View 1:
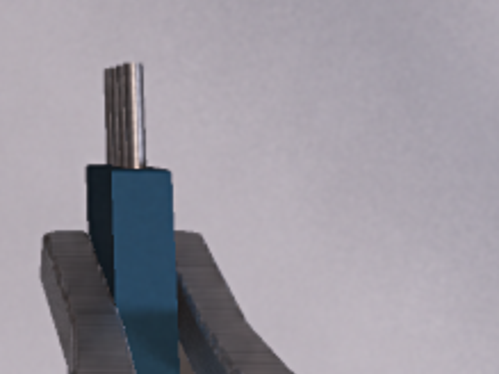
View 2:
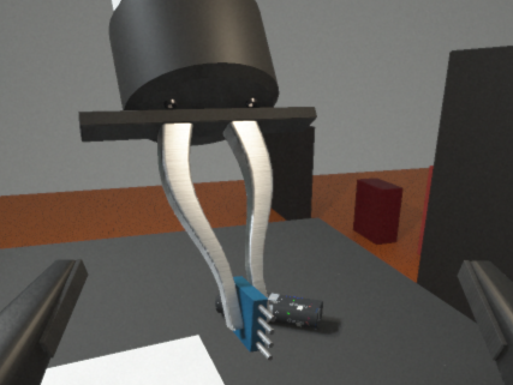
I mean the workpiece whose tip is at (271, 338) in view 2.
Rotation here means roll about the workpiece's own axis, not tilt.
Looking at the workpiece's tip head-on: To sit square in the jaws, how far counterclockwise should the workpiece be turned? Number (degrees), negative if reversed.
5
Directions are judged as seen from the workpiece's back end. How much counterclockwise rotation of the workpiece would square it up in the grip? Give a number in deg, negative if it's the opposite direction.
-5
